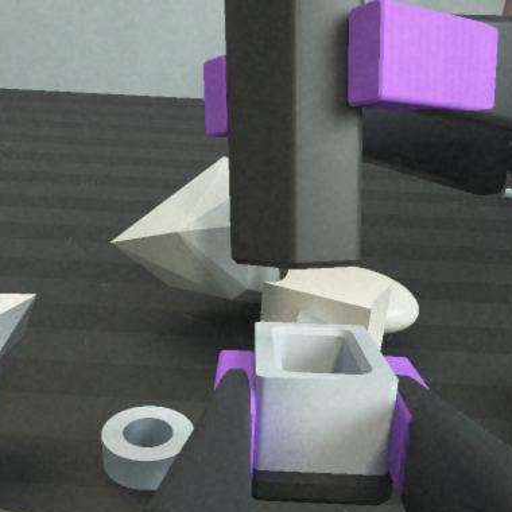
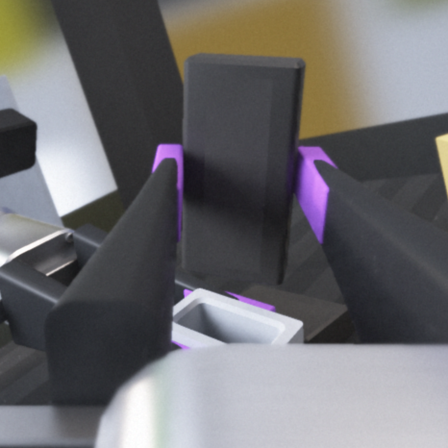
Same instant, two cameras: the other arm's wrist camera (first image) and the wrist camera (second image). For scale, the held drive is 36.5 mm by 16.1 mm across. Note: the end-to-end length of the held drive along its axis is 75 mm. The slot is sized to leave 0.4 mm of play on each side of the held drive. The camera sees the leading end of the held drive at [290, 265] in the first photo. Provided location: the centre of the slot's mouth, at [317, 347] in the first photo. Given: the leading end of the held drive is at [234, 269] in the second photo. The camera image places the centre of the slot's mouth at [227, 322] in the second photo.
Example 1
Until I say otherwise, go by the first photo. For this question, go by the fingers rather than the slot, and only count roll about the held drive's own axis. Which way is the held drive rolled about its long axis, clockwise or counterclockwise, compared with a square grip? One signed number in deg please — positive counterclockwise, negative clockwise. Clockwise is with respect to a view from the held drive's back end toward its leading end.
-17
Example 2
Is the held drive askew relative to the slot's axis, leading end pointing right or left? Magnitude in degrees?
right, 4 deg
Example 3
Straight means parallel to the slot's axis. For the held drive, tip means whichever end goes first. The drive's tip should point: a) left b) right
a
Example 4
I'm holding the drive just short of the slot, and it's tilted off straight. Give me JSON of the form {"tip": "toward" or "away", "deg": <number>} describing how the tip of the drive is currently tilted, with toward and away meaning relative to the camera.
{"tip": "toward", "deg": 5}
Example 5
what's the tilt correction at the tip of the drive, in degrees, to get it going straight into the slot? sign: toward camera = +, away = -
-5°
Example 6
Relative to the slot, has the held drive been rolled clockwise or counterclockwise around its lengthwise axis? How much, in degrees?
counterclockwise, 21 deg
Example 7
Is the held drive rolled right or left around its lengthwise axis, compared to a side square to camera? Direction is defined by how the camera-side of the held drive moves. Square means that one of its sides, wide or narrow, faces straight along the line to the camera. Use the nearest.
right
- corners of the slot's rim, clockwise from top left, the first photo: [277, 327], [344, 329], [366, 372], [283, 369]
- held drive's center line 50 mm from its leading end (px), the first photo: [288, 15]
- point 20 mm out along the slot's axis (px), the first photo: [324, 259]
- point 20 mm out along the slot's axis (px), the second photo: [222, 274]
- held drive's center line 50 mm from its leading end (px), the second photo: [241, 136]
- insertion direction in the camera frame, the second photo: [0.10, 0.93, 0.34]
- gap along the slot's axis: 18.4 mm
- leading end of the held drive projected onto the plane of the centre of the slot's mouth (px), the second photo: [238, 312]
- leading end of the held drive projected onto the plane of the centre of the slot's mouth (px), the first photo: [285, 346]
